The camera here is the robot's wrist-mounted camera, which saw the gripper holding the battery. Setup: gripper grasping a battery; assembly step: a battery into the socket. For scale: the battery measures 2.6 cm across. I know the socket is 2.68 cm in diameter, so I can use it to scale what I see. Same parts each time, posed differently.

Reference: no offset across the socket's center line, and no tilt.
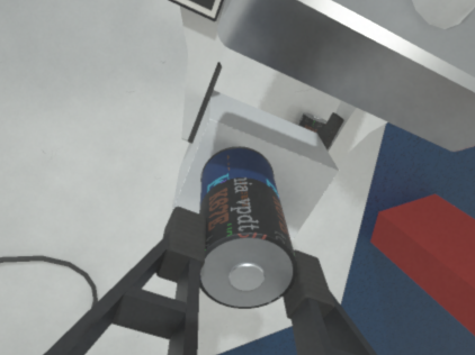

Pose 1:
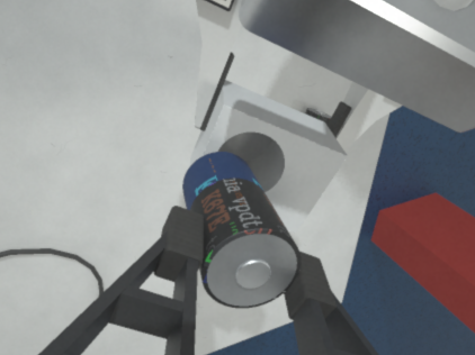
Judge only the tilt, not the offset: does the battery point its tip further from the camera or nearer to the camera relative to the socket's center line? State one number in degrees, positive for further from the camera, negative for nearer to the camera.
1
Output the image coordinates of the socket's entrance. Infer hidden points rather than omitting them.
(249, 166)
